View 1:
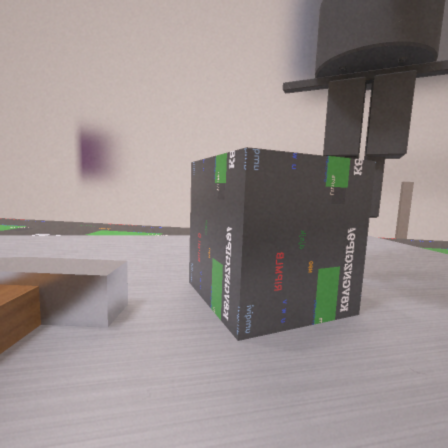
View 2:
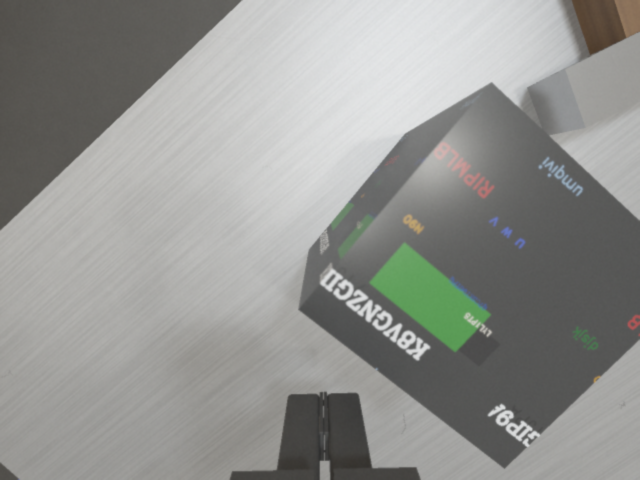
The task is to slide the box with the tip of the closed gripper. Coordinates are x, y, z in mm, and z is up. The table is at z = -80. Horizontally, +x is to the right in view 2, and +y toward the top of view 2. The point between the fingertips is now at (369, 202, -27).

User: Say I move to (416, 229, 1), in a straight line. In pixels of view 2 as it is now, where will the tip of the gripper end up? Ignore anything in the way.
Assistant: (473, 385)

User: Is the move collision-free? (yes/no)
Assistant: no

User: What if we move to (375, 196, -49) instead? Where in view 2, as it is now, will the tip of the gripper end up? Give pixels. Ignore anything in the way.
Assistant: (336, 386)

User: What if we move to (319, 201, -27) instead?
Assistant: (204, 406)

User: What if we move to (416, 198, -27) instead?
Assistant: (436, 412)

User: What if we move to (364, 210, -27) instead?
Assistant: (312, 386)
